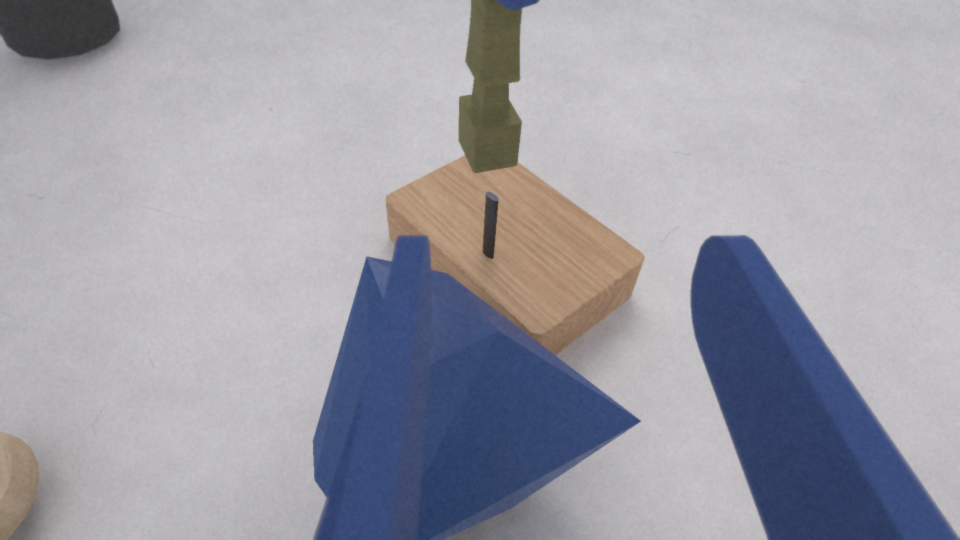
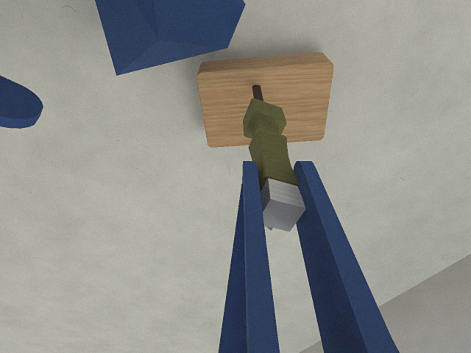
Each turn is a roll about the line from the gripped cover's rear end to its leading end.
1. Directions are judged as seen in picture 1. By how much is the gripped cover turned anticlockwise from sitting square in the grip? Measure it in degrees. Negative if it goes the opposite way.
-19

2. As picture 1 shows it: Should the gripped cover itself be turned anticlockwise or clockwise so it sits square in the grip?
Anticlockwise
